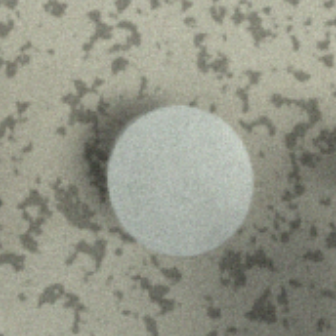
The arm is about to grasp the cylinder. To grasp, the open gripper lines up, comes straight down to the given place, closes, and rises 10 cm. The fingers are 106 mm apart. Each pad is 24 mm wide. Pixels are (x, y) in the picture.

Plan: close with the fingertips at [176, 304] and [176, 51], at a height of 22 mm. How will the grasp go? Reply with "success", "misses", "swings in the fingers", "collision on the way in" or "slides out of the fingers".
success
